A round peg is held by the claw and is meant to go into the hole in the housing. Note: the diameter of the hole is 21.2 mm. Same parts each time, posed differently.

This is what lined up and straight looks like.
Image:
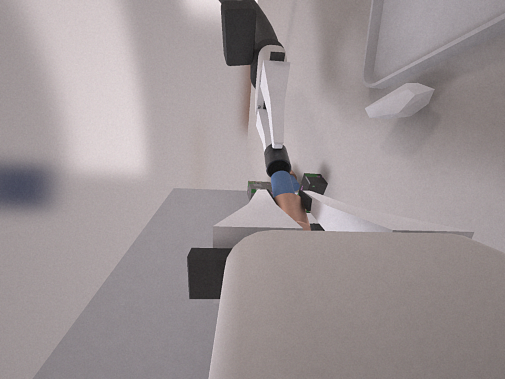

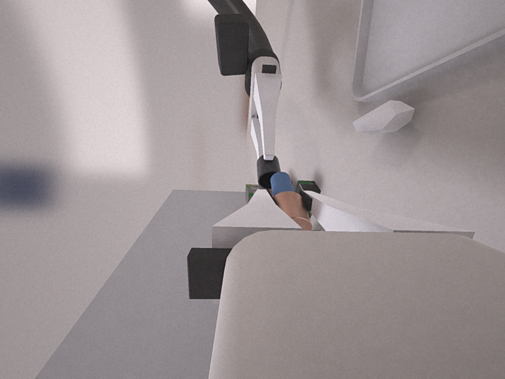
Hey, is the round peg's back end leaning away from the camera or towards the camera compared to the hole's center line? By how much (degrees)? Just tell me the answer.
4.1° towards
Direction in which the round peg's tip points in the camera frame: [-0.02, -0.64, 0.77]

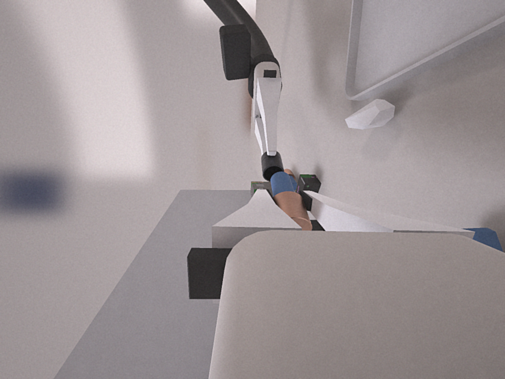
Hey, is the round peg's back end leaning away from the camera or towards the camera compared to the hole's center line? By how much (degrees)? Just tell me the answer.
4.2° towards
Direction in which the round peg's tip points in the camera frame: [-0.02, -0.65, 0.76]

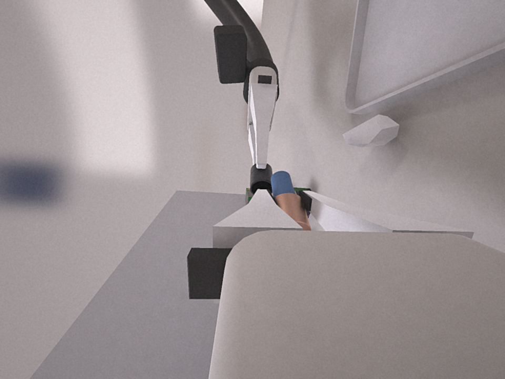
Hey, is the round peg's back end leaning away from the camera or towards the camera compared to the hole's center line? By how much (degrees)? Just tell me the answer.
0.9° away
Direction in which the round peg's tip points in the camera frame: [-0.02, -0.70, 0.72]
